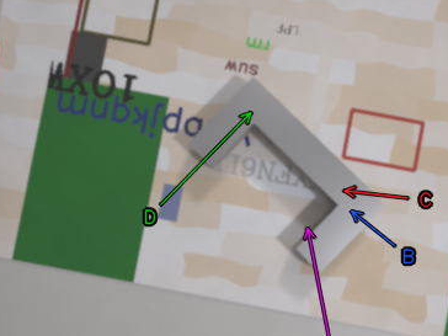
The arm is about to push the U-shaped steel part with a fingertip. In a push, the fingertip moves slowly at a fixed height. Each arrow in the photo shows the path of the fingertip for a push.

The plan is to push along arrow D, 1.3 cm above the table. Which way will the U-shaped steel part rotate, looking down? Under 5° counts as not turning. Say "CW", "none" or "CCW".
CW
